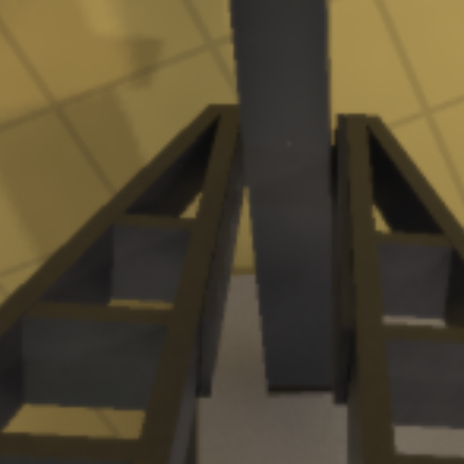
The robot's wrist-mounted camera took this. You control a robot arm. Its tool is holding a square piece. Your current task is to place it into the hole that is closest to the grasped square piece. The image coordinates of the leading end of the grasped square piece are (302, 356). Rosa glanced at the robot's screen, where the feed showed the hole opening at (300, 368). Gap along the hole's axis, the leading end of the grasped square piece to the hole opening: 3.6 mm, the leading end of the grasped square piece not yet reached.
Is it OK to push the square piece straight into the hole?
Not yet. Tilt the square piece's back end 4° right and 10° away from the camera, pivoting on its leading end. Roll it 6° counterclockwise, as seen from its back end. Move the square piece 1.2 mm away from the camera. Then slide it straight in.
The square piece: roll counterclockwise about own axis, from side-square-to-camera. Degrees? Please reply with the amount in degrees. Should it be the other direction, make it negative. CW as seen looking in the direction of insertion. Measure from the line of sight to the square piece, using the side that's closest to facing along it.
-5
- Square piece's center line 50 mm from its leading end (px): (286, 78)
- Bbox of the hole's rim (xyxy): [264, 341, 338, 397]
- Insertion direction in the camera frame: [-0.09, 0.86, 0.50]
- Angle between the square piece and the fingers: 67°
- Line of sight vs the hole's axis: 43°
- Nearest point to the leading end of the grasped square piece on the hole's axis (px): (301, 349)
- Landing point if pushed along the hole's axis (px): (301, 375)
